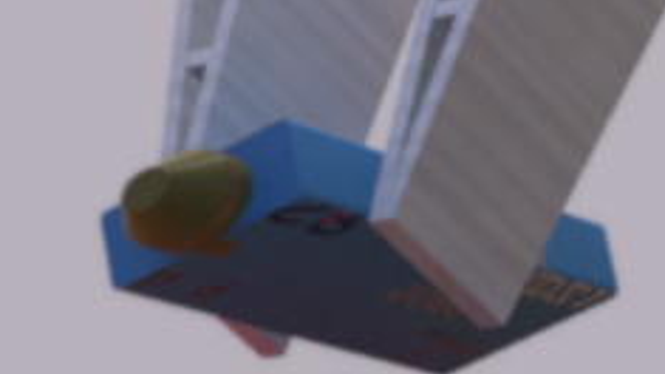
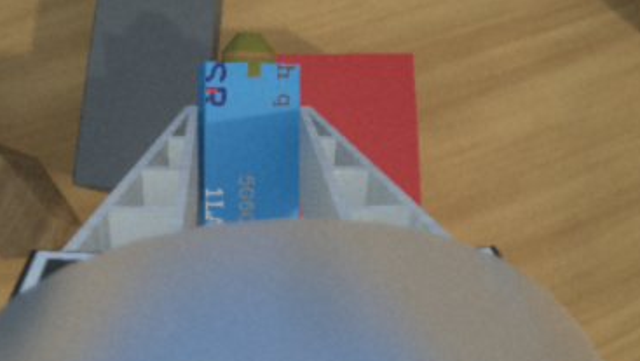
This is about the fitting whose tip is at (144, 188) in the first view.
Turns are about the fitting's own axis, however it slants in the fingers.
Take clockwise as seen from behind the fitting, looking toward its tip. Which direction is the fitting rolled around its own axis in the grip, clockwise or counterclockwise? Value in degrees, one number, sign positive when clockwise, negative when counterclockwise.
15

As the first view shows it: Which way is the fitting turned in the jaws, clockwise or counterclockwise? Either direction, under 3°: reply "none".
Counterclockwise
